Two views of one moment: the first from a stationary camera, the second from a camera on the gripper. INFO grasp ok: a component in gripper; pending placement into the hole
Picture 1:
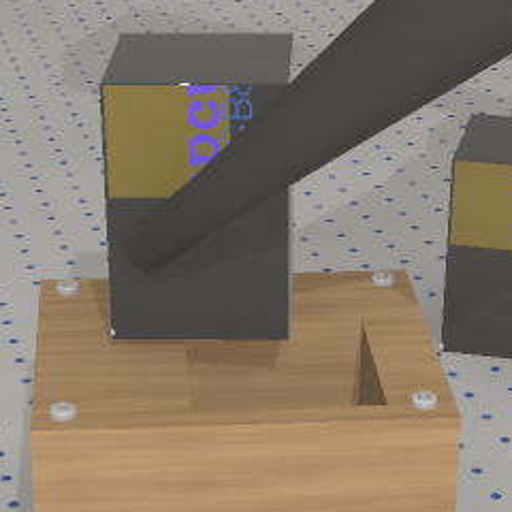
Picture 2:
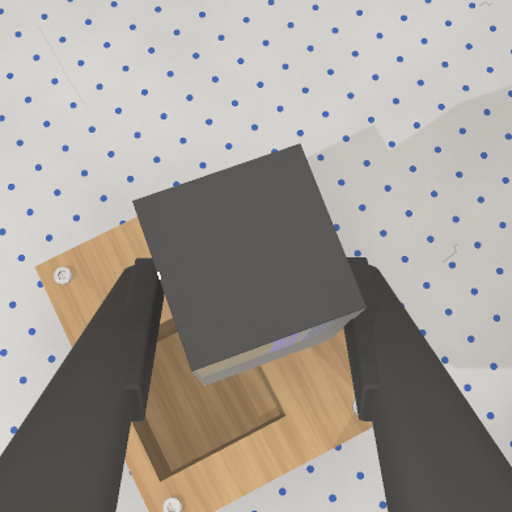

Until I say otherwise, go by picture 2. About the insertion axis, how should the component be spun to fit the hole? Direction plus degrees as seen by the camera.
CCW 7°
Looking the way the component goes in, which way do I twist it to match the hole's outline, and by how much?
Counterclockwise, 7°
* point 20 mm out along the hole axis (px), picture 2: [185, 381]
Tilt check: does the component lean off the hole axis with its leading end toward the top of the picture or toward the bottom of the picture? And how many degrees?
down, 1°
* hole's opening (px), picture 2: [192, 384]
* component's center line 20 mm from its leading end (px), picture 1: [204, 204]
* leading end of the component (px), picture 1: [206, 303]
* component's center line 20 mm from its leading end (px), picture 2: [245, 284]
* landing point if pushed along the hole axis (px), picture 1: [206, 316]
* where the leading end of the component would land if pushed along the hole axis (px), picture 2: [244, 302]
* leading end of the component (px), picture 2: [244, 300]
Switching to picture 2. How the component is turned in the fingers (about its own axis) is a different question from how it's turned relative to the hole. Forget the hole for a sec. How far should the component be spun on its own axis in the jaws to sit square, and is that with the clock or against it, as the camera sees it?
20 degrees with the clock
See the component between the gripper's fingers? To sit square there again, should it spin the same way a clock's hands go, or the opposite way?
It should spin the same way as a clock's hands, by 20°.
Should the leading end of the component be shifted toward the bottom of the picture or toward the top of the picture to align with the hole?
down
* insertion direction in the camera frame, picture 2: [0.00, 0.17, 0.99]
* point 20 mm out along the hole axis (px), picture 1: [282, 261]
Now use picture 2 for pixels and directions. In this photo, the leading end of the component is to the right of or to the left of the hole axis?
right
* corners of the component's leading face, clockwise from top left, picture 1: [131, 270], [293, 271], [289, 340], [112, 339]
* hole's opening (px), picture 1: [280, 363]
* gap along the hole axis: 2.6 mm
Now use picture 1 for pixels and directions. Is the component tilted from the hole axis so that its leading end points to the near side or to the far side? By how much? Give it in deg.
near side, 1°
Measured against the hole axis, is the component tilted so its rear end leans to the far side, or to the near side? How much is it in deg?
far side, 1°
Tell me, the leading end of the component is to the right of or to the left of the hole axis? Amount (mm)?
left, 13.7 mm
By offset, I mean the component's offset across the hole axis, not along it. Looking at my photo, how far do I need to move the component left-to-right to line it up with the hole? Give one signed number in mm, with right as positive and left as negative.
+13.7 mm
